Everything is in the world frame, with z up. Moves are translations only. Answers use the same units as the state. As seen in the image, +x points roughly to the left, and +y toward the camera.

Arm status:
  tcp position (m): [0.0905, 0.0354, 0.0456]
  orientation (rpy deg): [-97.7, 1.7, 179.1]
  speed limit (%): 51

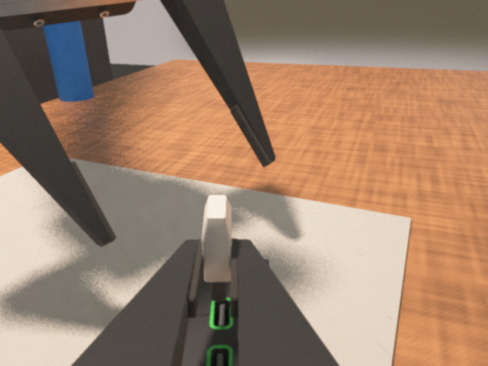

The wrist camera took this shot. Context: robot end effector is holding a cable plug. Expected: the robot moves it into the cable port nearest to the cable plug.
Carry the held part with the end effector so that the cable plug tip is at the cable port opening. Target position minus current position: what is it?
[-0.0003, 0.0011, -0.0104]
